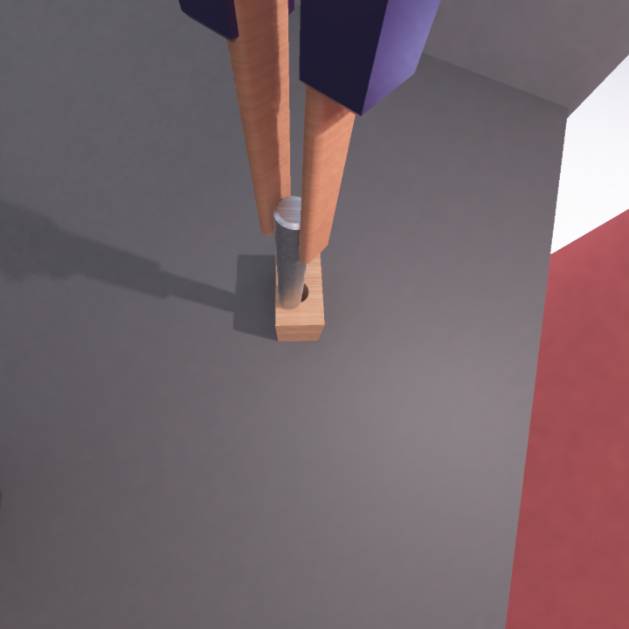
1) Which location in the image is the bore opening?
(296, 291)
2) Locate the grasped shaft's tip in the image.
(290, 299)
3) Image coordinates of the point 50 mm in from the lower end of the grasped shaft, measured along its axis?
(291, 269)
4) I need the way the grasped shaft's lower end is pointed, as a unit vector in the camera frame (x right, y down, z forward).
[-0.11, 0.33, 0.94]
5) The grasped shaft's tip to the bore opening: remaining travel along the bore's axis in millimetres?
0.3 mm
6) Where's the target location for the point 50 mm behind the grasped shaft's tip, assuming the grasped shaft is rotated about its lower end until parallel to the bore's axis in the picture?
(289, 268)
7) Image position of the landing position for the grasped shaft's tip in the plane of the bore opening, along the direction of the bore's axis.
(290, 299)
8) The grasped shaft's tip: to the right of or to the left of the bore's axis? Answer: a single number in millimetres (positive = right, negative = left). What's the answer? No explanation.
-5.2
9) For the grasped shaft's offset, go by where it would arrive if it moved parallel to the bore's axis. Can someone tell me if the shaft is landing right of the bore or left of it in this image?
It's landing left of it.
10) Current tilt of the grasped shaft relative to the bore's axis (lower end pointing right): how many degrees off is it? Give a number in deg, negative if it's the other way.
-1
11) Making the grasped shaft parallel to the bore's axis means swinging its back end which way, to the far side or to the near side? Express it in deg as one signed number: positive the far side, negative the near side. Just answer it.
1
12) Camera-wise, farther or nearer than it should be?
Nearer
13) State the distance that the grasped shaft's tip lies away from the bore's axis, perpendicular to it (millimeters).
9.2 mm
